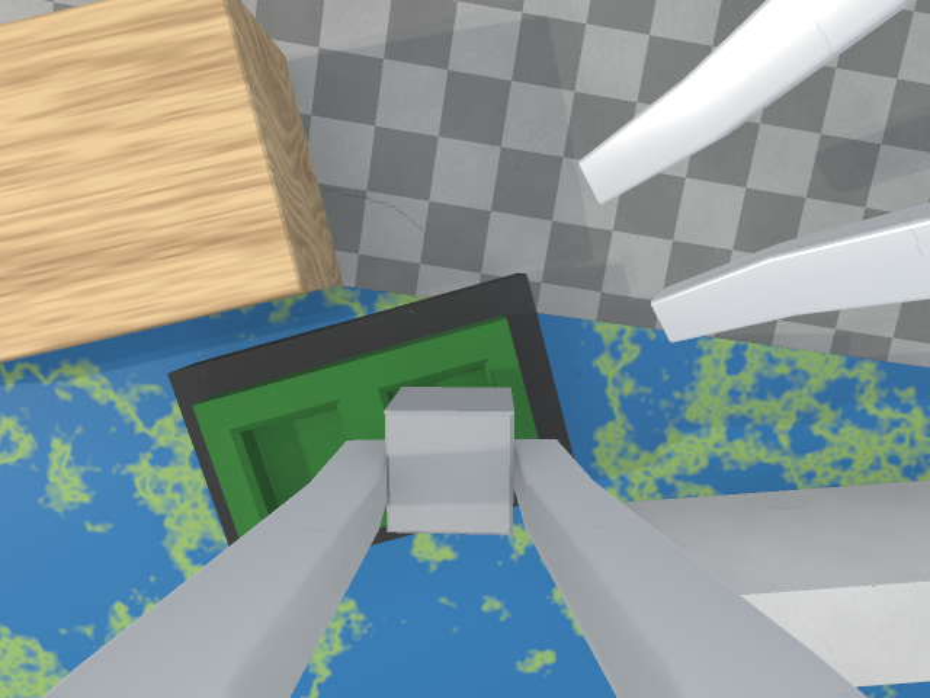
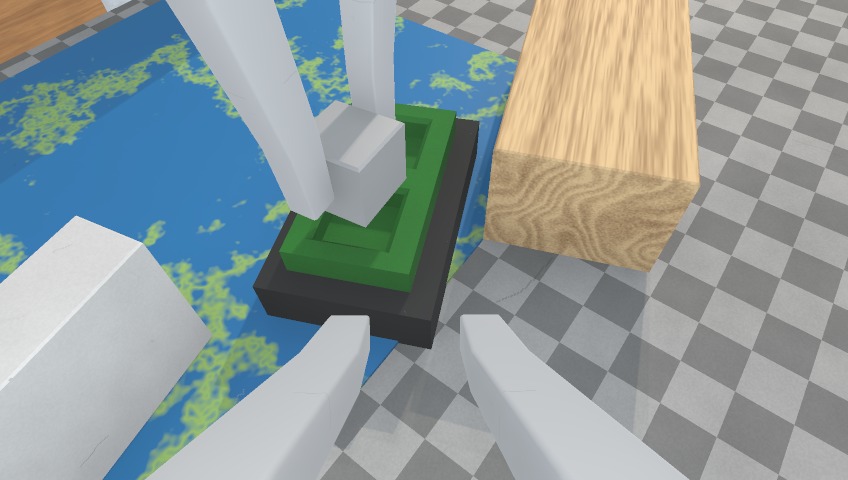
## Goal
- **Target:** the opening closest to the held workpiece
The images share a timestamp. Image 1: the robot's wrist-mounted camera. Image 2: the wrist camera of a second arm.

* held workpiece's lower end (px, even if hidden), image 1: (456, 439)
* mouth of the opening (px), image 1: (448, 427)
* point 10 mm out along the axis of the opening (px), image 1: (448, 439)
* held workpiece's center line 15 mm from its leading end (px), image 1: (452, 460)
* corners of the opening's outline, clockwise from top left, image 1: (386, 393), (484, 366), (510, 461), (414, 487)
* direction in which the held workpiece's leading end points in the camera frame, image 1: [0.05, -0.15, 0.99]
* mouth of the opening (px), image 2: (359, 212)
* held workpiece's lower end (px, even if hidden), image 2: (353, 190)
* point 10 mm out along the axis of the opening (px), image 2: (355, 192)
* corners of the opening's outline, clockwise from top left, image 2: (336, 181), (404, 191), (385, 248), (311, 235)
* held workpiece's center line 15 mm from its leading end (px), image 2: (348, 153)
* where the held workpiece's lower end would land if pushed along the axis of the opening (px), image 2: (358, 217)
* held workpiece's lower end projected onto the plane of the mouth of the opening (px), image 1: (456, 423)
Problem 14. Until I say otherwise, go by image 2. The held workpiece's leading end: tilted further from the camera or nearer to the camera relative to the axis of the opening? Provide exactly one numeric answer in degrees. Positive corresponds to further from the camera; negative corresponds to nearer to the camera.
-3
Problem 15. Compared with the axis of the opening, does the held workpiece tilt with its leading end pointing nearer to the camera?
yes
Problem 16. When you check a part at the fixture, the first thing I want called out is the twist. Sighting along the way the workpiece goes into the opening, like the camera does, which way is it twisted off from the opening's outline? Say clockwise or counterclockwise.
clockwise
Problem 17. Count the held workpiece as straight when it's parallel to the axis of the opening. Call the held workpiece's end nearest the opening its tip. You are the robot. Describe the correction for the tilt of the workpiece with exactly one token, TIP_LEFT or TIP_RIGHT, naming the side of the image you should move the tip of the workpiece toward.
TIP_RIGHT
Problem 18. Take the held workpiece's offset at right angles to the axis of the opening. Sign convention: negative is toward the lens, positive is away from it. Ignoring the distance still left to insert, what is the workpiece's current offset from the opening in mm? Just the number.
-2.0
